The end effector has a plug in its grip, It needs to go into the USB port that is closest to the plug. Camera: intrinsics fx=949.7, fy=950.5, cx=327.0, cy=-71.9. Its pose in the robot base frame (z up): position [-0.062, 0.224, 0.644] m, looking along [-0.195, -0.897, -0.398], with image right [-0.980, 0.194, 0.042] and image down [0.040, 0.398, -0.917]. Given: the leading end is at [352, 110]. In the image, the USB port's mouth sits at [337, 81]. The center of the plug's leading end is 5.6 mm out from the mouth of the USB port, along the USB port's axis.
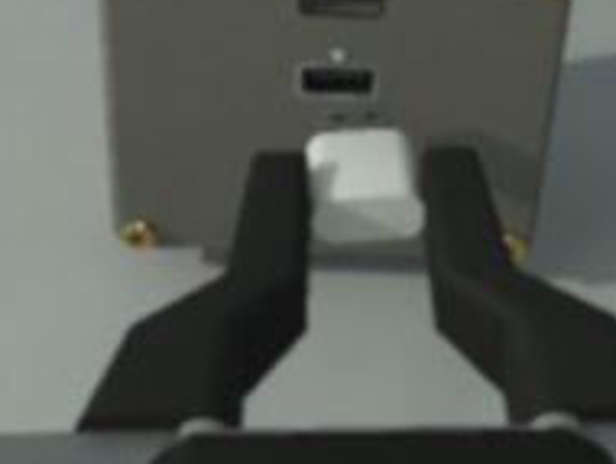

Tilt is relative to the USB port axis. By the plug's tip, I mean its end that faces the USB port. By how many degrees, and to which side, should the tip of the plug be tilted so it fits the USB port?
4° to the right
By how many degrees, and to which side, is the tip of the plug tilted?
4° to the left
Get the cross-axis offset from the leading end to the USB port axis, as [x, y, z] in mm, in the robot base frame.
[2.6, -0.5, 2.2]
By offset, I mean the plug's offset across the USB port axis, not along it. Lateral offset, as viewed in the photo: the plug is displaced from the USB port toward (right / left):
Right
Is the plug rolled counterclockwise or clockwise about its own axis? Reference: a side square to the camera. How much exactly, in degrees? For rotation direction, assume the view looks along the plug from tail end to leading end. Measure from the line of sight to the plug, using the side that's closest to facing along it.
6° clockwise
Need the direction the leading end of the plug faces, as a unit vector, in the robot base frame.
[-0.14, -0.99, -0.05]
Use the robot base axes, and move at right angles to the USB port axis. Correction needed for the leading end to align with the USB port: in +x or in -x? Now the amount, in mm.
2.6 mm +x
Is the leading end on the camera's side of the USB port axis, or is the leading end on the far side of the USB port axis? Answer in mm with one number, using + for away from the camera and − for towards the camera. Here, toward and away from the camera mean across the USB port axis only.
2.4
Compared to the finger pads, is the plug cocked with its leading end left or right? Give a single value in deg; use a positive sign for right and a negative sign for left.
-4
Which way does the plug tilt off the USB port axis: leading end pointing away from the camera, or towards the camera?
Away
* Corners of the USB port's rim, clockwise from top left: [301, 67], [374, 70], [372, 95], [300, 92]
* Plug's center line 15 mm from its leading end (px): [360, 161]
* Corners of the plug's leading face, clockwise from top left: [317, 101], [386, 97], [387, 119], [318, 123]
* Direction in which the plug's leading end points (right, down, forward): [-0.06, -0.35, 0.93]
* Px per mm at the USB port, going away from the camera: 4.8
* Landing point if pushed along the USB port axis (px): [351, 92]
